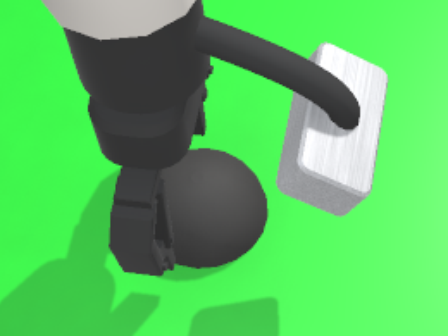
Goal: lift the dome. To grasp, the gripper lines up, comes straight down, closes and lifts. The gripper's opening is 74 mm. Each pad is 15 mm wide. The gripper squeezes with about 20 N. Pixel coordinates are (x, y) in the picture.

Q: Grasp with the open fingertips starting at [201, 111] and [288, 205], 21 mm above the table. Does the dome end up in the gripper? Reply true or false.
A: false
